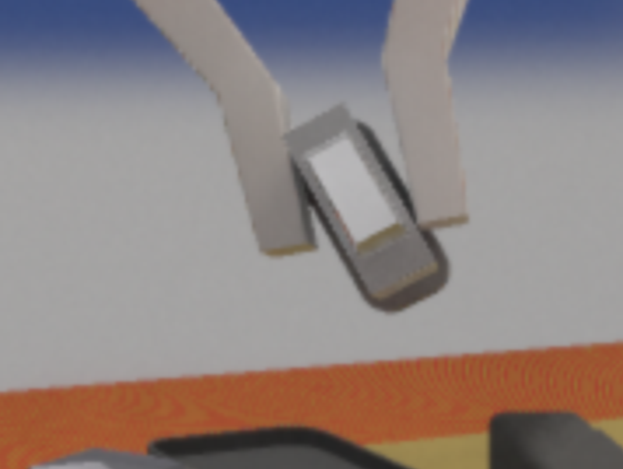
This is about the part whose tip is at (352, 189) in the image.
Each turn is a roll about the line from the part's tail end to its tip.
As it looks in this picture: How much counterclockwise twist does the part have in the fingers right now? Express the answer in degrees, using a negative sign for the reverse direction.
18
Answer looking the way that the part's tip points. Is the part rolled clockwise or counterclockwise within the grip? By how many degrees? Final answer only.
18° clockwise
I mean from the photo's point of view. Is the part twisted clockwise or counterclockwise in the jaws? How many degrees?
18° counterclockwise
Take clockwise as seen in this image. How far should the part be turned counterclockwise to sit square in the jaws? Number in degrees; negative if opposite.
-18
